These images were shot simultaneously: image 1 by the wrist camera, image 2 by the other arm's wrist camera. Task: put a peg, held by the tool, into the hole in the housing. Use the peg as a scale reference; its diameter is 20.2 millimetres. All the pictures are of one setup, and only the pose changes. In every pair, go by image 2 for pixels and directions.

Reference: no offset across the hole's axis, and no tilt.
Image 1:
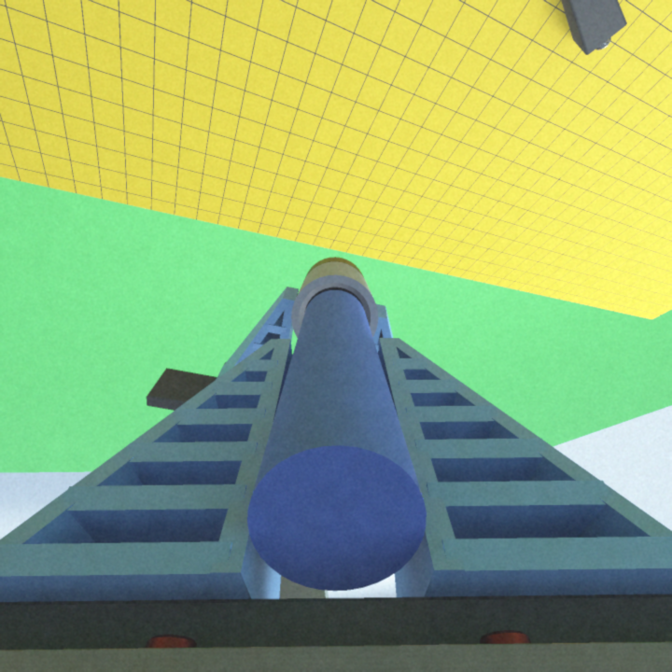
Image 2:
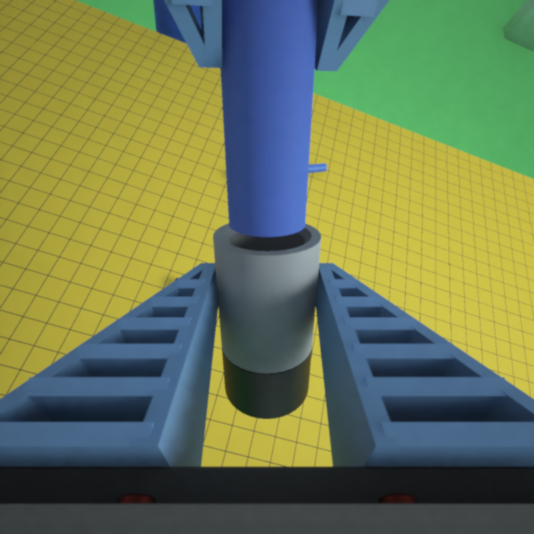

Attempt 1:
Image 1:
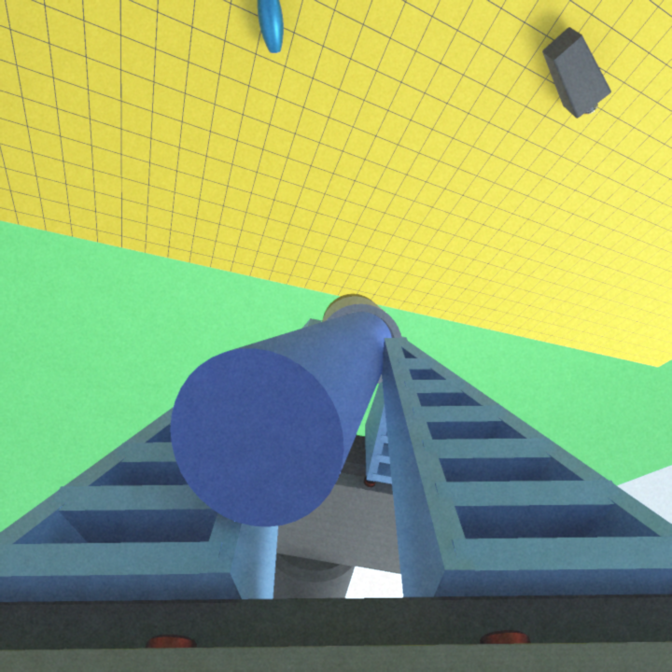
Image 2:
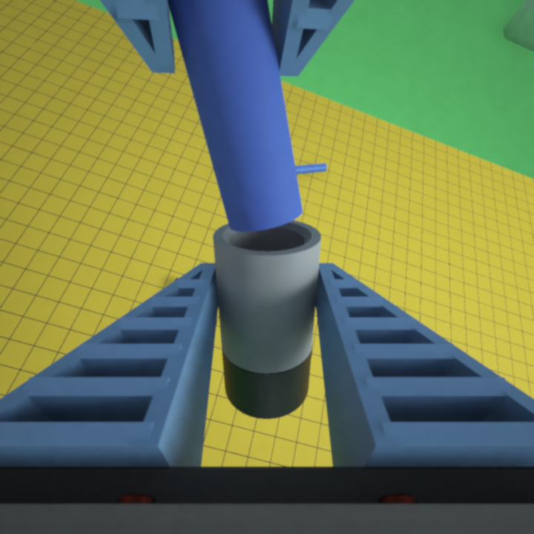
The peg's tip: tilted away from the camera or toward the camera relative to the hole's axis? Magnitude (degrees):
1.2° toward
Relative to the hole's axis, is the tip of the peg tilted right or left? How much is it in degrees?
12.1° right
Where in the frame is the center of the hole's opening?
(267, 233)
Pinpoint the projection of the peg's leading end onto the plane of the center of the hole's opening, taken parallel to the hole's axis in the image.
(265, 231)
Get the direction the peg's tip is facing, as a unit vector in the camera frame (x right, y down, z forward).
[0.21, 0.89, 0.41]
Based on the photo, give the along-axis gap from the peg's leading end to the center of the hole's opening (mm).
4

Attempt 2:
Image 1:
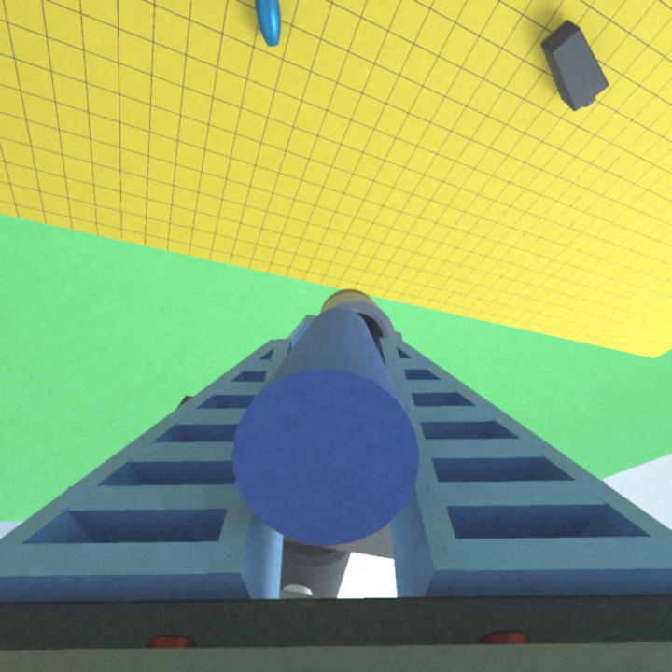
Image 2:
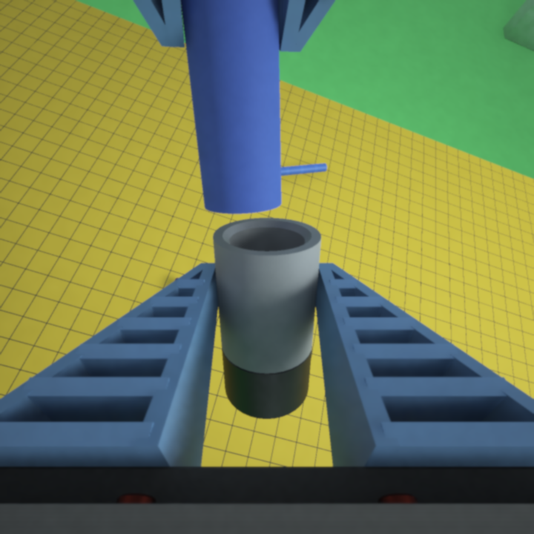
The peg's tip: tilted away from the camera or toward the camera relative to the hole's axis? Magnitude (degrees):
2.5° toward
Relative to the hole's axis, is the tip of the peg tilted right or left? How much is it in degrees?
2.0° right
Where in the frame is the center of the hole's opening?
(267, 233)
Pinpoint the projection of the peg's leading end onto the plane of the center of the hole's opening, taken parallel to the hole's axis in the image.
(244, 231)
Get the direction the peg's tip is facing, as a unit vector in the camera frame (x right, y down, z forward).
[0.03, 0.91, 0.40]
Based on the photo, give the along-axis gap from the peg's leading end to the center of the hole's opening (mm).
8

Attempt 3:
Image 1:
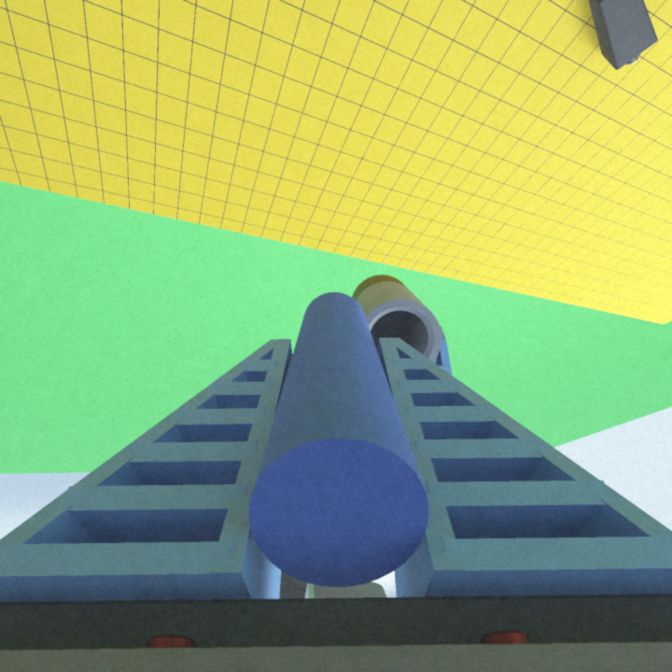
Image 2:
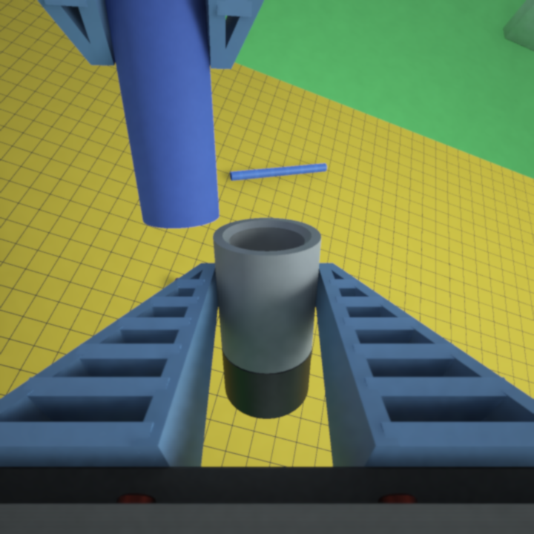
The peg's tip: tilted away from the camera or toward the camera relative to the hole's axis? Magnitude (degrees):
0.9° toward
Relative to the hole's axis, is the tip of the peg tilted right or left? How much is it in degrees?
0.2° left
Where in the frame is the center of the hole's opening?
(267, 233)
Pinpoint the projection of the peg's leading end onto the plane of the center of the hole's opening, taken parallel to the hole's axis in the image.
(183, 229)
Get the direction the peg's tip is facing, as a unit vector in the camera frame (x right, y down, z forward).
[0.00, 0.90, 0.43]
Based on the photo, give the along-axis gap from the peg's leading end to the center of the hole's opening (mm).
4
